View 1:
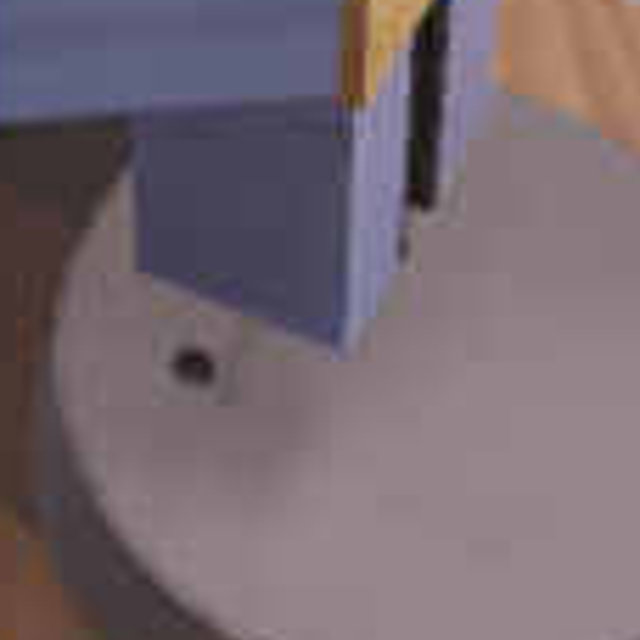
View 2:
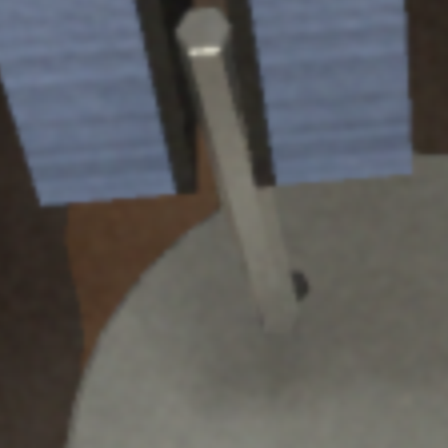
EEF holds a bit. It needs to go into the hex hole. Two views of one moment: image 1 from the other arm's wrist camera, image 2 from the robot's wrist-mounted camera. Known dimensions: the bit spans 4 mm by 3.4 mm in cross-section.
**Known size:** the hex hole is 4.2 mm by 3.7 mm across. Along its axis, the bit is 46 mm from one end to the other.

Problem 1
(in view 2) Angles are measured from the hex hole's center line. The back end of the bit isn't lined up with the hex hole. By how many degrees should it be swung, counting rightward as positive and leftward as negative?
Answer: +2°
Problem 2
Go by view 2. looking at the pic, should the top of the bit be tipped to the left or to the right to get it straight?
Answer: right
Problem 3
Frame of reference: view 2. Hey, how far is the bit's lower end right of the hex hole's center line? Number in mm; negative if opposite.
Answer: -1
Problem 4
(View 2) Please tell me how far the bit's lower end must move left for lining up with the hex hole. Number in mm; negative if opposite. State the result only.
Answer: -1
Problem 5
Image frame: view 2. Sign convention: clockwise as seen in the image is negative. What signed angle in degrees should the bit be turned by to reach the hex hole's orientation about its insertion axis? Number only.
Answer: -11
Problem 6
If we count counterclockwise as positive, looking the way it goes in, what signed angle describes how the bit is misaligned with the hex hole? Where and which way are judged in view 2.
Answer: 11°
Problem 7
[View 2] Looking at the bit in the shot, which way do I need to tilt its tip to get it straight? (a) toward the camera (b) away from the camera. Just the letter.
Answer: a
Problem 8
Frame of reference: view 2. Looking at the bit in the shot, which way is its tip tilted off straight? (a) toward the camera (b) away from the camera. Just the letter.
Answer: b
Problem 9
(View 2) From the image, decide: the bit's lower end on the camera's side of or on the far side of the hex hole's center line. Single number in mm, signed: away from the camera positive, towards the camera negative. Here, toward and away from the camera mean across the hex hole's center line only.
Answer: -4
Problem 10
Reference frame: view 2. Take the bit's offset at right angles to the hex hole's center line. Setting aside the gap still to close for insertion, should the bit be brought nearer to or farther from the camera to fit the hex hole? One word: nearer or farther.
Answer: farther
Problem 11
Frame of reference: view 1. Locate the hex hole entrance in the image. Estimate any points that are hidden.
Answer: x=192, y=367
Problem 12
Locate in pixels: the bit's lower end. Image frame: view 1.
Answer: x=231, y=387
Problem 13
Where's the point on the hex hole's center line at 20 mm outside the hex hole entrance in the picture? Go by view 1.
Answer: x=227, y=250
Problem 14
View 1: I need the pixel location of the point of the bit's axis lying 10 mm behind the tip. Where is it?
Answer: x=258, y=337
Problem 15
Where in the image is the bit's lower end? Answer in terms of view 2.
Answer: x=277, y=316
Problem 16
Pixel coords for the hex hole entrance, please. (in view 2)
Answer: x=287, y=287
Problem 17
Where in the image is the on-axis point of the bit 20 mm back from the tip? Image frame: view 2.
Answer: x=251, y=214
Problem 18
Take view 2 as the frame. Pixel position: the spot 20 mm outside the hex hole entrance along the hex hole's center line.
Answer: x=267, y=166
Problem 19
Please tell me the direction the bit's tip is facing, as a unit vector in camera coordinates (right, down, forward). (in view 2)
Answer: [0.09, 0.43, 0.90]
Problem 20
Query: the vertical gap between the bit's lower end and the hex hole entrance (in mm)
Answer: 2
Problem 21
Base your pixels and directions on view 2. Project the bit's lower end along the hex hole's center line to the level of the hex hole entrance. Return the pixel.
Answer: x=279, y=325
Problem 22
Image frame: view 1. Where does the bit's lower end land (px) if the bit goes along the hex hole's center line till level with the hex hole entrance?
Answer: x=228, y=397
